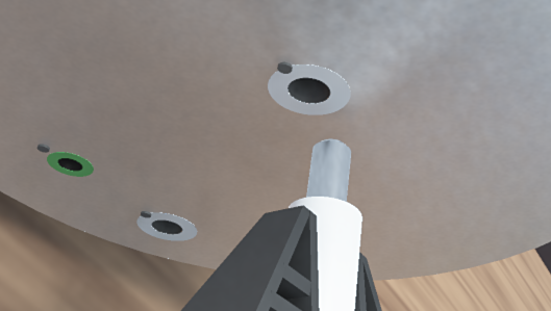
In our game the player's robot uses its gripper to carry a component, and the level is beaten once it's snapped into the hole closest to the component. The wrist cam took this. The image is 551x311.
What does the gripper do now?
Move the component 4.3 mm to the left and 7.2 mm toward the viewer. Then guide it straight in.
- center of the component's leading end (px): [332, 146]
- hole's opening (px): [309, 90]
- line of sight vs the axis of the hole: 53.5 deg
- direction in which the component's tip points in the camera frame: [0.11, -0.81, 0.58]
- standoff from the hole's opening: 4.0 mm
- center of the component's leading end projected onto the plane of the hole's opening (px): [335, 123]
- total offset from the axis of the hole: 8.3 mm
